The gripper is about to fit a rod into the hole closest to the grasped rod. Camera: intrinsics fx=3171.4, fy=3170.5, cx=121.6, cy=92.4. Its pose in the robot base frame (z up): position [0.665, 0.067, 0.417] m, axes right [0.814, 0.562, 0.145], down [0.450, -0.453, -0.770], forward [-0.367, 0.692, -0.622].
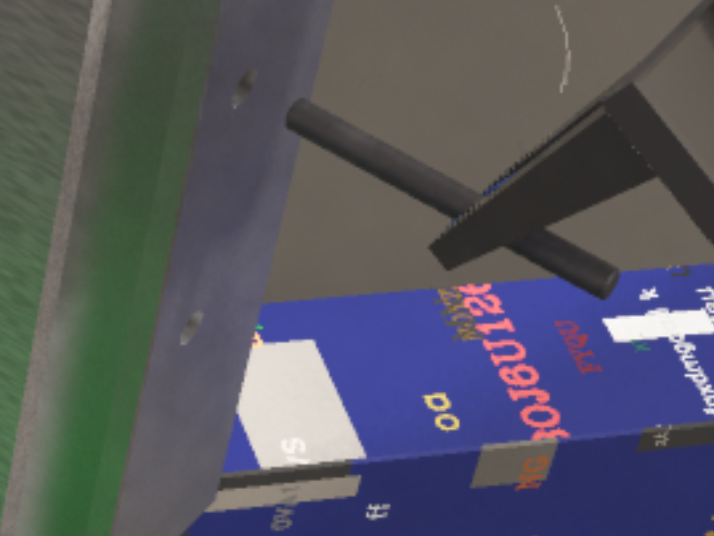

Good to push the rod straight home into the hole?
Yes. It's lined up and straight, so guide it straight in.
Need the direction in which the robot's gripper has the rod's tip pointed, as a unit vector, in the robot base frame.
[-1.00, 0.00, 0.00]
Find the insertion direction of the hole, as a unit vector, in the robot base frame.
[-1.00, 0.00, 0.00]
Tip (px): [293, 112]
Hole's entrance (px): [244, 88]
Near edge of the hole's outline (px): [237, 84]
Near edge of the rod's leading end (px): [288, 109]
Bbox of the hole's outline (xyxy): [232, 69, 255, 106]
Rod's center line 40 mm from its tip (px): [555, 254]
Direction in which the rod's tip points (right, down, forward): [-0.81, -0.45, 0.37]
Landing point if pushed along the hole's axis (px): [245, 86]
